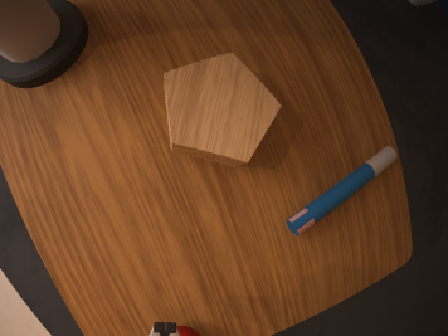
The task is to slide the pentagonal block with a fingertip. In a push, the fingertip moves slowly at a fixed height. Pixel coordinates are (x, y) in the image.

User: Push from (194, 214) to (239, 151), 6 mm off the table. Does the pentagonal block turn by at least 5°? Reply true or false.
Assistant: true

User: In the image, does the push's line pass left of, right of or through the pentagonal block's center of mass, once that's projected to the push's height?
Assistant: Right of it

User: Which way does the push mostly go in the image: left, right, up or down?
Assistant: up
